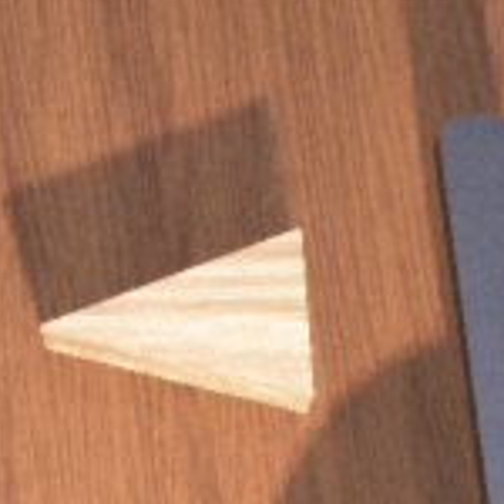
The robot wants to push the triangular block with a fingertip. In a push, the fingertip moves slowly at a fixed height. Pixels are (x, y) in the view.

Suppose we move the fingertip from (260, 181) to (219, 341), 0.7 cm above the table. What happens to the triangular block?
It slides, and turns clockwise by about 25° (seen from above).
